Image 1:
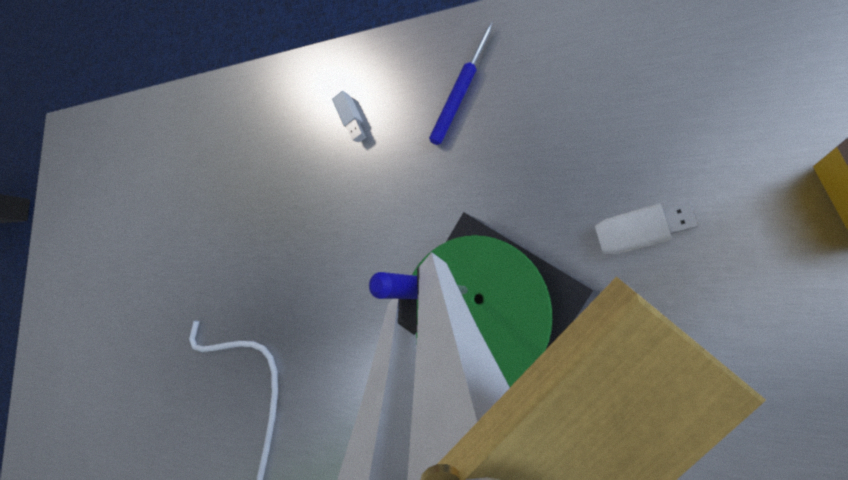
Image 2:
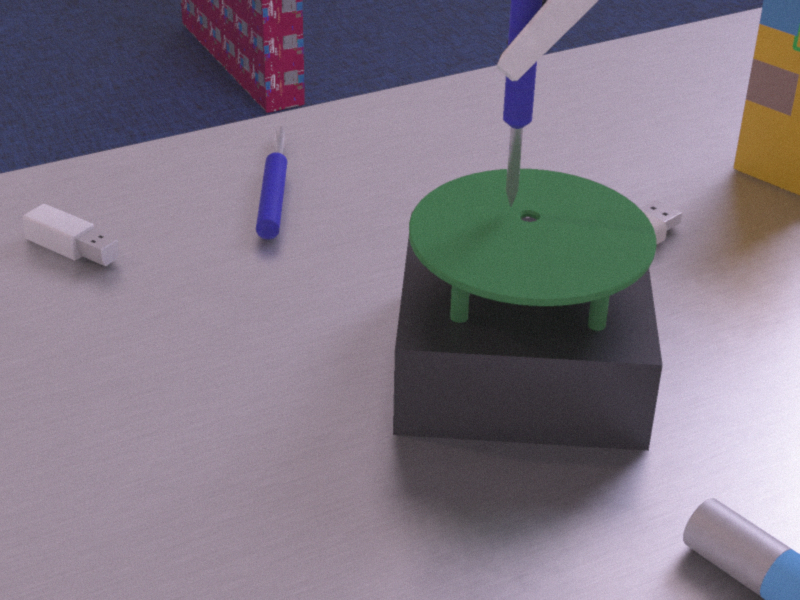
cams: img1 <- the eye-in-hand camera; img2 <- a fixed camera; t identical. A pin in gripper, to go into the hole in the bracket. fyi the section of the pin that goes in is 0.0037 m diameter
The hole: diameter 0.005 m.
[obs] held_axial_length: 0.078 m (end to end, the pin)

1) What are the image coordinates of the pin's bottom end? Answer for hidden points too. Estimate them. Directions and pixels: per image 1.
(467, 290)
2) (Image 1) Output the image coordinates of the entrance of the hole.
(477, 299)
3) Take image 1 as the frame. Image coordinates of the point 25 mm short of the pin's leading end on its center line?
(445, 289)
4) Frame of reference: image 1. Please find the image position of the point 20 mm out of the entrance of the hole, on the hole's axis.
(461, 299)
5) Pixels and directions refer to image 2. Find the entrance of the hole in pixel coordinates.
(529, 215)
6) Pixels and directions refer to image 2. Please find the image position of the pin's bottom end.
(510, 206)
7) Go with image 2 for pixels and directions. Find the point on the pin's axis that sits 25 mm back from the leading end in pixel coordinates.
(516, 130)
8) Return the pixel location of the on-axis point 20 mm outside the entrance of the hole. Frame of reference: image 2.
(534, 155)
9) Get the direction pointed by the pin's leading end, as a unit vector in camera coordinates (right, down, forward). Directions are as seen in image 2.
[-0.02, 0.82, 0.57]
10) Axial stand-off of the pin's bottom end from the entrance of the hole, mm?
2.3 mm
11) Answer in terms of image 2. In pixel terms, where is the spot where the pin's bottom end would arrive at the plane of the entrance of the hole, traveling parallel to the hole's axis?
(510, 212)
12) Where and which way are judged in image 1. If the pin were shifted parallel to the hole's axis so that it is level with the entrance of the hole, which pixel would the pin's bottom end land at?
(469, 290)
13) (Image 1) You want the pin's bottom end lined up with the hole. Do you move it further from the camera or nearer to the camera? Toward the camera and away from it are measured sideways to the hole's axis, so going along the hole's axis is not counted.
nearer
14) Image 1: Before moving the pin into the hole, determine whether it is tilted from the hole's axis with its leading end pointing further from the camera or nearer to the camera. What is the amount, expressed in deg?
0°
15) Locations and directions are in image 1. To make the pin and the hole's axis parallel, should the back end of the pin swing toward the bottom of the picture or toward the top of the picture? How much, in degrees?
0°
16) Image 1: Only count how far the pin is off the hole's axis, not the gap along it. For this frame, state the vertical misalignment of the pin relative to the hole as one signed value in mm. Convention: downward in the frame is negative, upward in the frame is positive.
+3.8 mm
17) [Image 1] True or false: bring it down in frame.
True
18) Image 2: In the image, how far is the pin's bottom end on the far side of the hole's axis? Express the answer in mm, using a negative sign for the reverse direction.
0.8
